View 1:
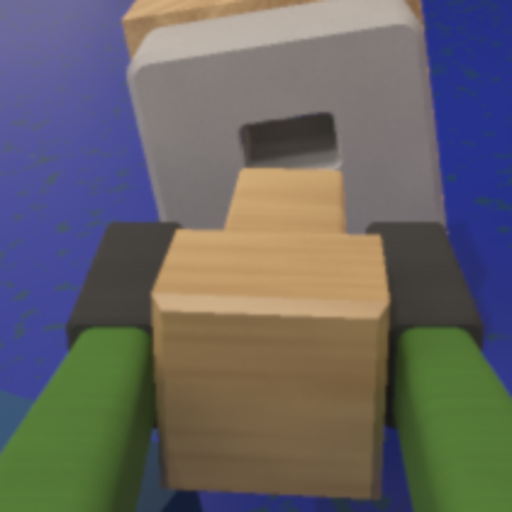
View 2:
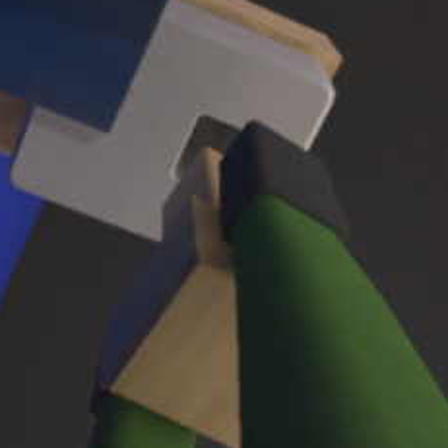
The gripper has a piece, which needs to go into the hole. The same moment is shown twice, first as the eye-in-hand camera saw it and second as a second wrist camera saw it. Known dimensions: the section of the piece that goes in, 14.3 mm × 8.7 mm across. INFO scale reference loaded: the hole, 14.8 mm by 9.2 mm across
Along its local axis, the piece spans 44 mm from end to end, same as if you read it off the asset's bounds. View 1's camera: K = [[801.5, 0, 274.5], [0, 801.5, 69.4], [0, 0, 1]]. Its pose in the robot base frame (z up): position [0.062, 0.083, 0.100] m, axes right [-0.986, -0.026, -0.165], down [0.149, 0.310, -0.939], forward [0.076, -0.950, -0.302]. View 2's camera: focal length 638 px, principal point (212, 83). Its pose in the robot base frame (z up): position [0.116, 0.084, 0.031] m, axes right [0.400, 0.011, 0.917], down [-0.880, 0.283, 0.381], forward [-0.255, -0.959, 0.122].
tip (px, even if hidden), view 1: (291, 195)
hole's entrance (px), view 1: (290, 147)
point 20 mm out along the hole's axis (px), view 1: (293, 207)
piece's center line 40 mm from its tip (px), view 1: (271, 376)
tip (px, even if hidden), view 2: (202, 187)
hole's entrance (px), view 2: (206, 154)
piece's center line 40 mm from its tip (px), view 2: (221, 337)
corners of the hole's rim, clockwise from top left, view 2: (199, 113), (243, 131), (212, 193), (170, 177)
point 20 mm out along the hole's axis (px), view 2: (205, 203)
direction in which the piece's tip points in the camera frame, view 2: [-0.07, -0.28, 0.96]
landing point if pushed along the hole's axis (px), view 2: (203, 151)
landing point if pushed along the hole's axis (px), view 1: (289, 151)
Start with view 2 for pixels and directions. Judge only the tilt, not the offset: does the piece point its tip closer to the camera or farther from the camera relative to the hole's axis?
farther
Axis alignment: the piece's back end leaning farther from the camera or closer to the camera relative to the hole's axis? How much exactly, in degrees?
closer, 2°
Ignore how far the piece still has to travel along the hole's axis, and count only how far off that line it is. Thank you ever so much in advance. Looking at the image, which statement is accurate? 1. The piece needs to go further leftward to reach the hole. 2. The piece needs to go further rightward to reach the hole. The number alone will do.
2
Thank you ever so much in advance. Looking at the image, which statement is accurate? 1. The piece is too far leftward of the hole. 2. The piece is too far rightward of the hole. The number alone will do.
1
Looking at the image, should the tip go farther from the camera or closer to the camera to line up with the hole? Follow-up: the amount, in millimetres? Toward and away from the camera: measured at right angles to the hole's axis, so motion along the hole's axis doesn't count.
farther, 0.5 mm
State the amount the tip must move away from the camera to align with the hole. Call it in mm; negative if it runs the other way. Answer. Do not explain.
0.5
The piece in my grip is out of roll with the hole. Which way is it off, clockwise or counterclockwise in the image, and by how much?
Clockwise, by 10°.
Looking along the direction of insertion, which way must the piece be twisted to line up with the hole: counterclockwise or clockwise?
counterclockwise
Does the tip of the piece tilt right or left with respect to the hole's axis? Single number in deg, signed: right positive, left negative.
-4
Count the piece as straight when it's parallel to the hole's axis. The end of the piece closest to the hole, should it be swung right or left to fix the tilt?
It should be swung right.
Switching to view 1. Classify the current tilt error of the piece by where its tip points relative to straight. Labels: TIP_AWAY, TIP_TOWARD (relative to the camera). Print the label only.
TIP_AWAY
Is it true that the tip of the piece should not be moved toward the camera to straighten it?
No
